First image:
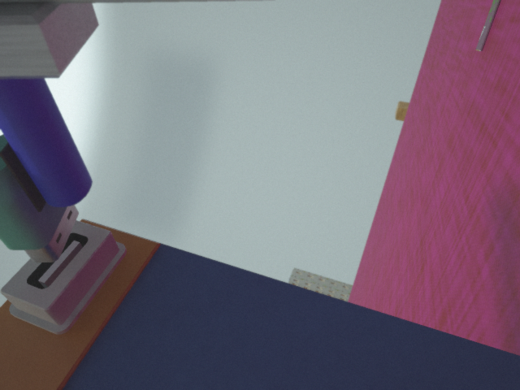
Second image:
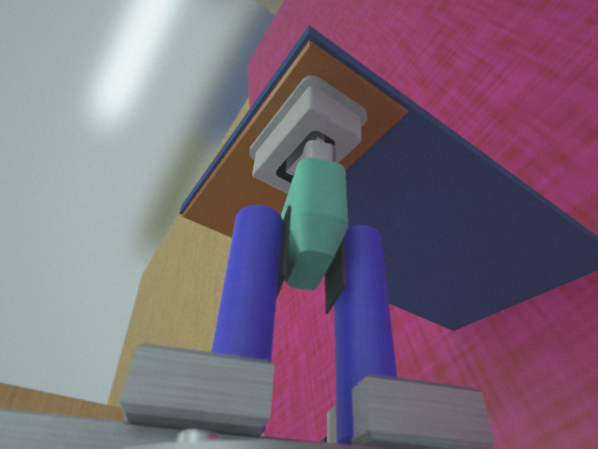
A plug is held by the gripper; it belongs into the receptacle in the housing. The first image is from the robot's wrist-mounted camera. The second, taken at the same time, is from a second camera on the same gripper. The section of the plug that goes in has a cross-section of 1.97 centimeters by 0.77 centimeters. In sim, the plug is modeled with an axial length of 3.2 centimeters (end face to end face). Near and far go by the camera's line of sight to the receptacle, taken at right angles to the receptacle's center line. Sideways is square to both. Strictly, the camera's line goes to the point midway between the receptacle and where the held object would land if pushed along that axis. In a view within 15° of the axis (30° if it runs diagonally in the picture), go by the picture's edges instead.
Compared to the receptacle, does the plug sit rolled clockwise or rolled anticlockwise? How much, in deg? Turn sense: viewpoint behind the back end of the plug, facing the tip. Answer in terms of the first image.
Anticlockwise, 21°
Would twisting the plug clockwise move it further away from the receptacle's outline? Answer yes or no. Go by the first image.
No
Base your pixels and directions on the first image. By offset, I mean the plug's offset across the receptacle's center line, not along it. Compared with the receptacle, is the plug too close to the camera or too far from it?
Too far
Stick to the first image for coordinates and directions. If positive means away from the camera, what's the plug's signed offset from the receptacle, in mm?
+1.5 mm
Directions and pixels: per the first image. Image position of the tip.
(57, 235)
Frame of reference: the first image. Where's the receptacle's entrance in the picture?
(58, 259)
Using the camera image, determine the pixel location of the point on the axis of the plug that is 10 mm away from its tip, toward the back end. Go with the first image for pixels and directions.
(42, 213)
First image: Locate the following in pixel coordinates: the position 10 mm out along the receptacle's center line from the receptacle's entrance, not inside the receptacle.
(44, 239)
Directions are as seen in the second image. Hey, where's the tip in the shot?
(311, 170)
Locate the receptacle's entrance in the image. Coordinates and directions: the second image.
(304, 159)
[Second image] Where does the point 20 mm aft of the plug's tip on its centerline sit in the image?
(310, 228)
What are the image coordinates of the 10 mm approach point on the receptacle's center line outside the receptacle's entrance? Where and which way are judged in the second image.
(303, 184)
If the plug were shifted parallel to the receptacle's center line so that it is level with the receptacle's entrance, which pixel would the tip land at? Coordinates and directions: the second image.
(312, 151)
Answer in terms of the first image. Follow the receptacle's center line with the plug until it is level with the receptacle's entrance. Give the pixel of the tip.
(67, 250)
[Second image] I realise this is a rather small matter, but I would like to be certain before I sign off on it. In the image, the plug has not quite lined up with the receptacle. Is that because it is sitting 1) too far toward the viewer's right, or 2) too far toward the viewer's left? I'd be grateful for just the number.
1
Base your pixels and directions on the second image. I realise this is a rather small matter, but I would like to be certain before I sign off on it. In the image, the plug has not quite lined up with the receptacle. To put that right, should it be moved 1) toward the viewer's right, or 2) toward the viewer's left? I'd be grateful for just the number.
2
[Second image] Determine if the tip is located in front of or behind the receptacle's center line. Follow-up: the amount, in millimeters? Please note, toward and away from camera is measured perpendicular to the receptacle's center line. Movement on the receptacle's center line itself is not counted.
In front, 2.9 mm
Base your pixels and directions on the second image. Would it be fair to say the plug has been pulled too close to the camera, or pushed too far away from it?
pulled
